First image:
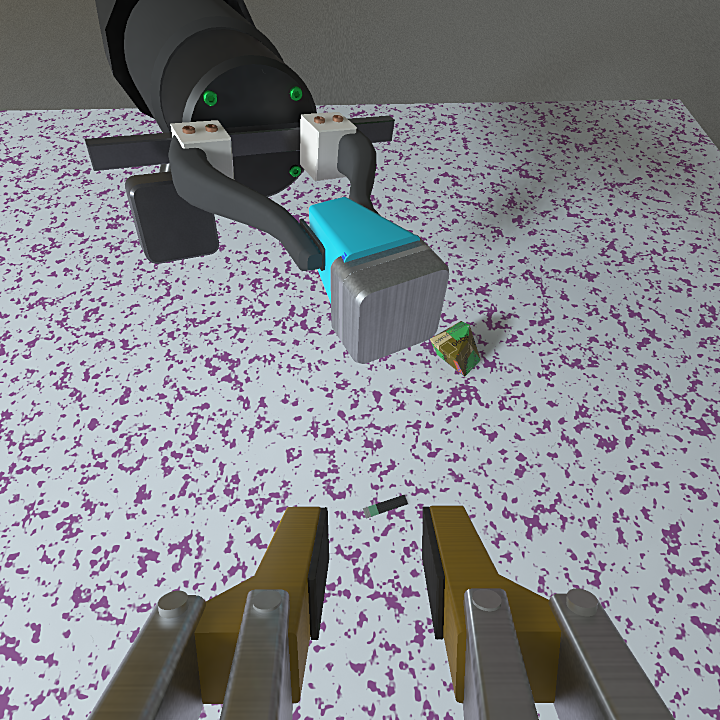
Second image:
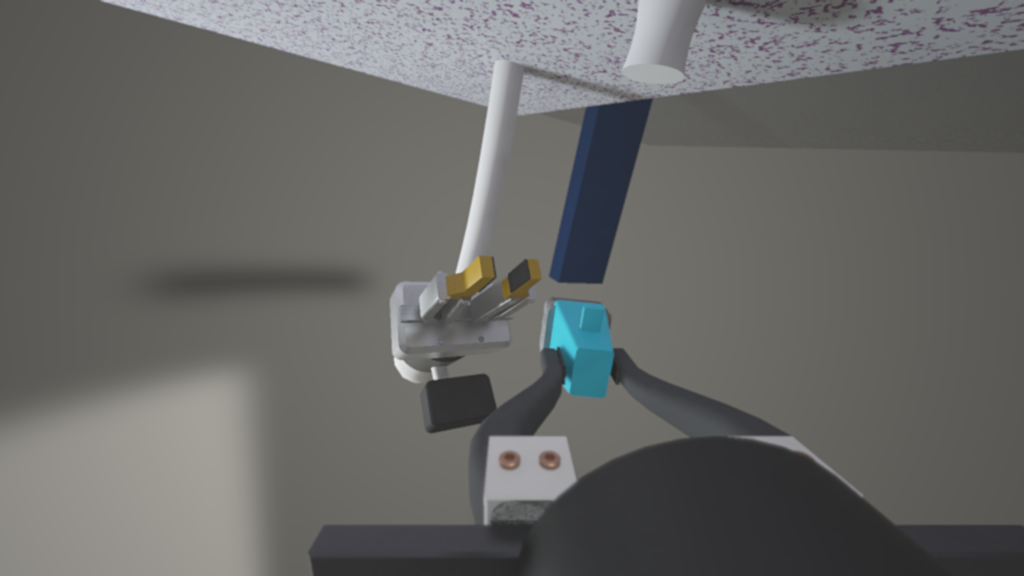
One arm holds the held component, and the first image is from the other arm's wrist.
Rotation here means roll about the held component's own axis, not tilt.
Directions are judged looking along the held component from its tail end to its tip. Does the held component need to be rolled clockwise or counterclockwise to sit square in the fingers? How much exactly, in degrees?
6° counterclockwise

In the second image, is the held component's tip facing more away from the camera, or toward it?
away
